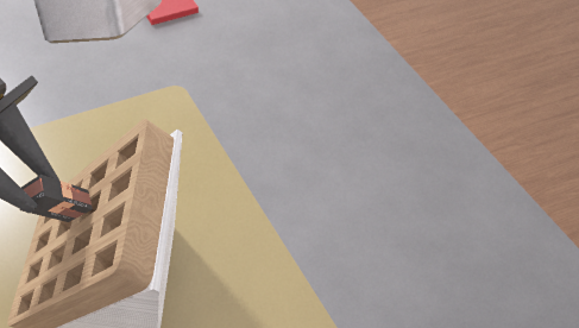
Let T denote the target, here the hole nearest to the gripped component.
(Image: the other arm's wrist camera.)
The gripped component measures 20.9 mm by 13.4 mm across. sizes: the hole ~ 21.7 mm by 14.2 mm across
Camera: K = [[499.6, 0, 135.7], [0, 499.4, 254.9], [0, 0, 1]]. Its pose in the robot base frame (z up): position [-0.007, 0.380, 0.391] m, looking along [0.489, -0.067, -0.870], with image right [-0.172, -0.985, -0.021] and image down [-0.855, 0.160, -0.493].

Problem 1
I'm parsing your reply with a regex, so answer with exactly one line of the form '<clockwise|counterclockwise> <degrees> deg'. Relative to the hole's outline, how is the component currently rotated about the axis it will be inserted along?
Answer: counterclockwise 7 deg
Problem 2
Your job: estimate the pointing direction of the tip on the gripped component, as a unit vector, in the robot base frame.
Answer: [0.18, -0.63, -0.76]
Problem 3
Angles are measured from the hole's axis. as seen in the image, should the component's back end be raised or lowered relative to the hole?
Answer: it should be raised.
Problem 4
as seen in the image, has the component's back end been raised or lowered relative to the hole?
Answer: it's been lowered.
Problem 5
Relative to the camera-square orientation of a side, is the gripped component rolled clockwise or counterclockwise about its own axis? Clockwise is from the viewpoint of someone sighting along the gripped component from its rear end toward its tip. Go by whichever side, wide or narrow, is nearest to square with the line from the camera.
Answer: Counterclockwise
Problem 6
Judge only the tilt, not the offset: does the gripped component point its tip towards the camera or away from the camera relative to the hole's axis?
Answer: Away
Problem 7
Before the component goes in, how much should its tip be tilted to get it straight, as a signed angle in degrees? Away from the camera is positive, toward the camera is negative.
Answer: -26°
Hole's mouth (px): [89, 206]
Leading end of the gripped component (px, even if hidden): [78, 206]
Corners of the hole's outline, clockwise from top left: [82, 203], [100, 190], [96, 209], [78, 221]
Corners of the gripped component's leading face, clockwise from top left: [66, 204], [88, 191], [92, 209], [69, 221]
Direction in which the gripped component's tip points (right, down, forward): [0.60, 0.12, 0.79]
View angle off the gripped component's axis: 46°
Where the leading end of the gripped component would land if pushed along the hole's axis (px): [86, 210]
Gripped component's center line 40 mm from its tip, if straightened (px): [22, 176]
